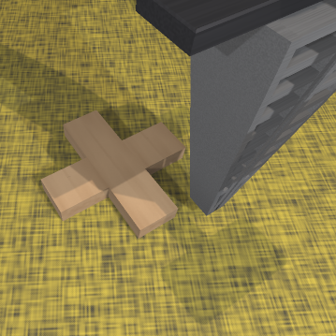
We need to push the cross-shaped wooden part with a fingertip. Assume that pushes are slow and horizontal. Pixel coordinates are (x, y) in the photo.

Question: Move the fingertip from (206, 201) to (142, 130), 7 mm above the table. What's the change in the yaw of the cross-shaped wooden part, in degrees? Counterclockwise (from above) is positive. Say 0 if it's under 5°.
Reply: 35
